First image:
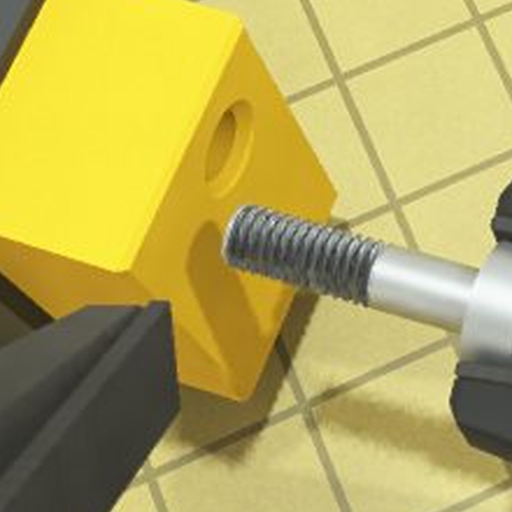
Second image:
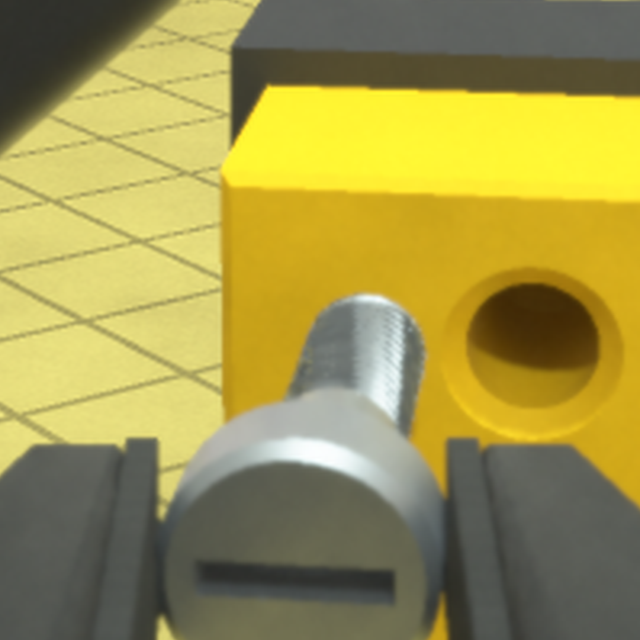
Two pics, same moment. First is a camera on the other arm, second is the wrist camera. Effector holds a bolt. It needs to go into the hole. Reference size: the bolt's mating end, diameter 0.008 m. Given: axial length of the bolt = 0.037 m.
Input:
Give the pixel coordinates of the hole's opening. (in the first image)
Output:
(230, 148)

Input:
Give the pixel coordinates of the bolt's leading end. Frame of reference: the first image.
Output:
(237, 234)

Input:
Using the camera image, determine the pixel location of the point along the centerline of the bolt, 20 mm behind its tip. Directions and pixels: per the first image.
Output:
(398, 280)

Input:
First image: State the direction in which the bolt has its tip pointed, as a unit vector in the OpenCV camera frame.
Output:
[-0.95, -0.26, 0.15]

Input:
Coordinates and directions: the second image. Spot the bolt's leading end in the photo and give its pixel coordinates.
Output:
(366, 350)

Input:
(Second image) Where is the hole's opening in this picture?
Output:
(531, 354)

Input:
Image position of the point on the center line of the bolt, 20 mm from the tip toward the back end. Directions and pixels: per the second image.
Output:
(332, 462)

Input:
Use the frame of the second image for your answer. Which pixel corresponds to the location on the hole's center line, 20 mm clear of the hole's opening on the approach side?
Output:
(513, 470)

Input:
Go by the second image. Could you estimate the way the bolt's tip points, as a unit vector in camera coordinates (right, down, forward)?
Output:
[0.12, -0.29, 0.95]

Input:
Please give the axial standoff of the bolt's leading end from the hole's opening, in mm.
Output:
6.1

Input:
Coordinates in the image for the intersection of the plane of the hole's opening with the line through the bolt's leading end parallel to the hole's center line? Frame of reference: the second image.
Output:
(376, 319)

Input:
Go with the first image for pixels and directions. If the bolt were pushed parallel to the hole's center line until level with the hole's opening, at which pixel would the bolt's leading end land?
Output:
(189, 219)

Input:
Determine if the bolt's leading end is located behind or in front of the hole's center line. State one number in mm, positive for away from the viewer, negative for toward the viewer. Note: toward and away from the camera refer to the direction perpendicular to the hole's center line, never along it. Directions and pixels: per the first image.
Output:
-4.8

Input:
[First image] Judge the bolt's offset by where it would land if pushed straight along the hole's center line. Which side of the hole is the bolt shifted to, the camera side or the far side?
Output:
The camera side, 4.8 mm.

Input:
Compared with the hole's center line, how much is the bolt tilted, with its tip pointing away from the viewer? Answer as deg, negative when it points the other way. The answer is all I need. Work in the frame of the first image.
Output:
1

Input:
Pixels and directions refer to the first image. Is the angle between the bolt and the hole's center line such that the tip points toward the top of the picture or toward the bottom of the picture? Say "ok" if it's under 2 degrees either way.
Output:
ok

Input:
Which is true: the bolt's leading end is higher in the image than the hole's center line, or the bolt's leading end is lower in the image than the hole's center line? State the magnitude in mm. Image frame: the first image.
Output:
9.3 mm lower

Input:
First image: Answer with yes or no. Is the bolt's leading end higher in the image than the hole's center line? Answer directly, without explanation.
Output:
No
